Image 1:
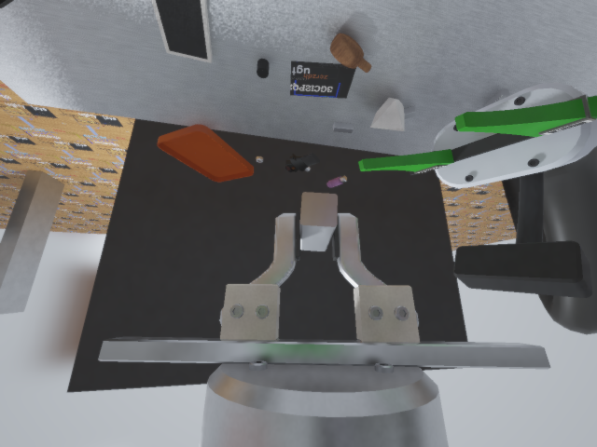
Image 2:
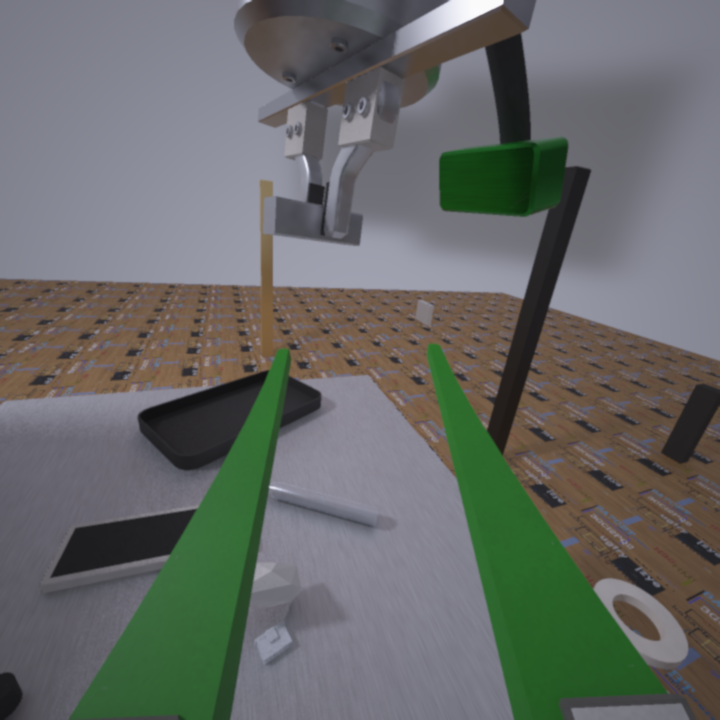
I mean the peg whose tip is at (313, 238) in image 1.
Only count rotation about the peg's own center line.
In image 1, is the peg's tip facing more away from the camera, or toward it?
away
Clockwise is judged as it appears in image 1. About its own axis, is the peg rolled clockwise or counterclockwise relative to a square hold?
clockwise
